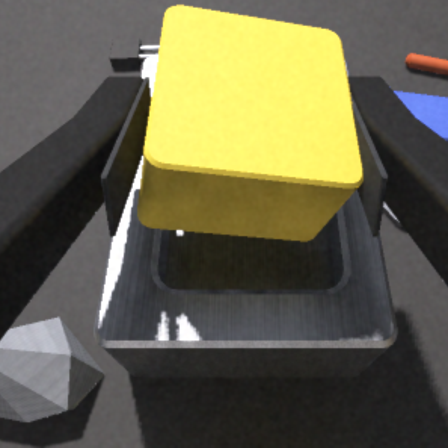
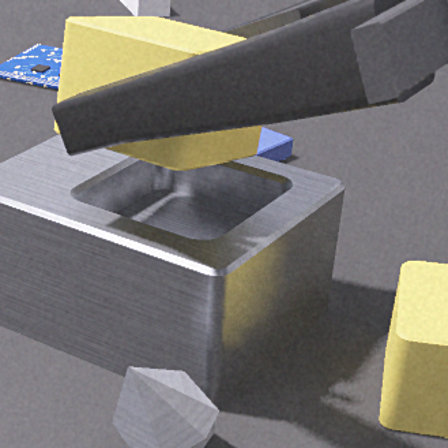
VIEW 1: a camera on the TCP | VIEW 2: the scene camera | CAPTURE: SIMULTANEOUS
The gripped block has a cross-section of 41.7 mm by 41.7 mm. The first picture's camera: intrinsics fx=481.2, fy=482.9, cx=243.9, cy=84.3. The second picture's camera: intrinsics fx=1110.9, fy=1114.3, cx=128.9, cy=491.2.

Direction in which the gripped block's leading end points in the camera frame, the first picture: [-0.22, 0.61, 0.76]
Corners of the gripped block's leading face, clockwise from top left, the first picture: (159, 80), (302, 100), (315, 240), (138, 225)

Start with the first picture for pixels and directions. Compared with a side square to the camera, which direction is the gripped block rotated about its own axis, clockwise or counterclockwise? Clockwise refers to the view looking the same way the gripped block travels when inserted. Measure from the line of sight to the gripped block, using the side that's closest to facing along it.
Counterclockwise
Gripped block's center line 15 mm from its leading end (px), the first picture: (244, 121)
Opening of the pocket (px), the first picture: (250, 198)
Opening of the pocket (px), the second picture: (182, 188)
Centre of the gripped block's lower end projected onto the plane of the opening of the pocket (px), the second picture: (155, 188)
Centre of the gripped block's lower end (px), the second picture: (157, 144)
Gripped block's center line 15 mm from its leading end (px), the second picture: (166, 85)
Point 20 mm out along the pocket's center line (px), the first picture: (251, 158)

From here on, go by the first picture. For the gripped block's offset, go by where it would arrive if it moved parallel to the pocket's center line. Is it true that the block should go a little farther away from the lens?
No
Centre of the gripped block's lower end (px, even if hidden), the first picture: (231, 154)
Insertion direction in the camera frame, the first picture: [0.00, 0.63, 0.77]
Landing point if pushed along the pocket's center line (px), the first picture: (232, 178)

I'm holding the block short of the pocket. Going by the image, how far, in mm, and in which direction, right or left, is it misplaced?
4.8 mm, left

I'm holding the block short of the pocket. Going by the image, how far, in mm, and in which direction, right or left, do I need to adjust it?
4.8 mm, right
